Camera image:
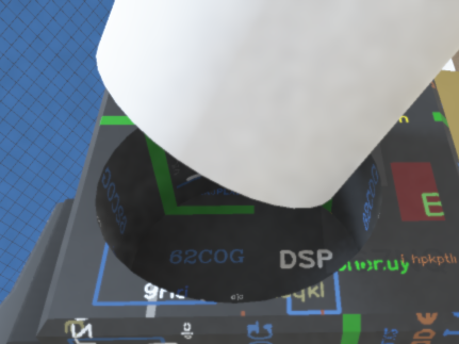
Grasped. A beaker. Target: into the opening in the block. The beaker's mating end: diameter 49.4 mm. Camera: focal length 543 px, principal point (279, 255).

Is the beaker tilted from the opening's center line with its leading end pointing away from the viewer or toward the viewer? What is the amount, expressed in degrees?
toward, 11 deg
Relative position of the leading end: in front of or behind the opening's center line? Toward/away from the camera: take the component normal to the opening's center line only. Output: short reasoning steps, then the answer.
Leading end at (228, 113), opening at (239, 182)
Gap along the axis ≈ 15.7 mm
Pushed straight in, it lands at (234, 174)
Its miss has a component of 8.2 px away from the viewer
Scale that way ≈ 3.45 px/mm
Offset = 8.2 / 3.45 = 2.4 mm
=> behind
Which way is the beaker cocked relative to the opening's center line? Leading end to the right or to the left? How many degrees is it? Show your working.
Leading end at (228, 113)
20 mm back along its center line: (286, 17)
If it were straight, that would be at (219, 10)
The difference has a component of 68.1 px to the right
At about 6.2 px/mm, that's 68.1 / 6.2 = 11.0 mm
Its tail end leans asin(11.0 / 20) = 33° that way, so its leading end points to the left
=> left, 33 deg
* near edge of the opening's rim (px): (250, 302)
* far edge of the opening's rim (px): (231, 94)
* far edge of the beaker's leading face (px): (213, 54)
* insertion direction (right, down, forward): [0.00, 0.60, 0.80]
